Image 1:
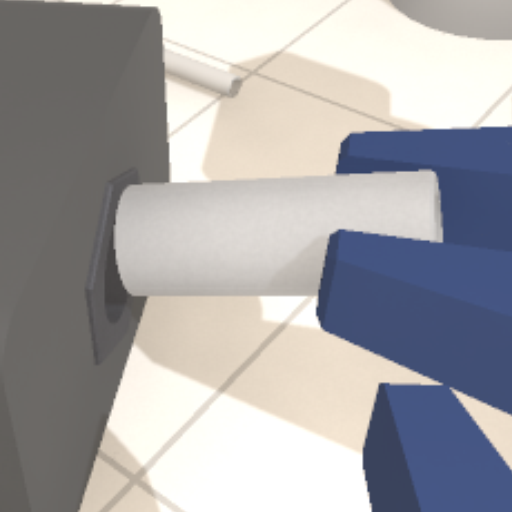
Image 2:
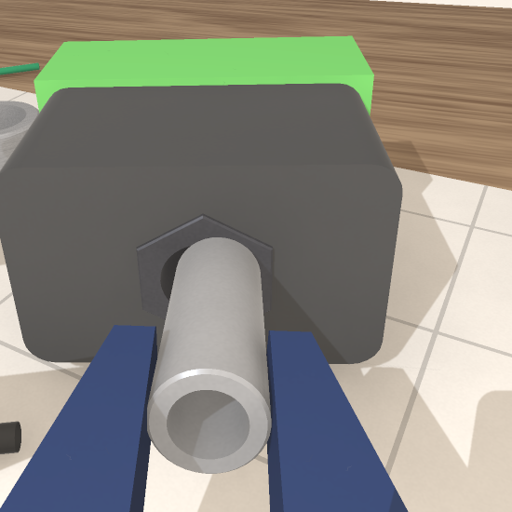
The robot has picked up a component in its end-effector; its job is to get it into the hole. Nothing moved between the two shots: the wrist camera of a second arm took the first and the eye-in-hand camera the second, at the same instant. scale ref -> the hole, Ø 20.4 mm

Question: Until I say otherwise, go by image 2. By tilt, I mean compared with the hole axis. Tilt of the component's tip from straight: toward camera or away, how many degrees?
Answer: Away, 11°

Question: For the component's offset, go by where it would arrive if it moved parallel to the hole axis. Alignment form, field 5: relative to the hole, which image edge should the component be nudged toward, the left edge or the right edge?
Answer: Left edge

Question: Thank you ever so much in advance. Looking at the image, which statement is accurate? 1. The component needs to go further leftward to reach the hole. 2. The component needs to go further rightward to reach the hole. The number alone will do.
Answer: 1

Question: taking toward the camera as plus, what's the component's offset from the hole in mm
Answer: +3.1 mm

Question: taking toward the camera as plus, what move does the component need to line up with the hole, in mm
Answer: -3.1 mm

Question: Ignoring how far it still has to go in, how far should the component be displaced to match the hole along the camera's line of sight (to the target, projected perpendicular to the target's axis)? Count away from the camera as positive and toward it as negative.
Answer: +3.1 mm
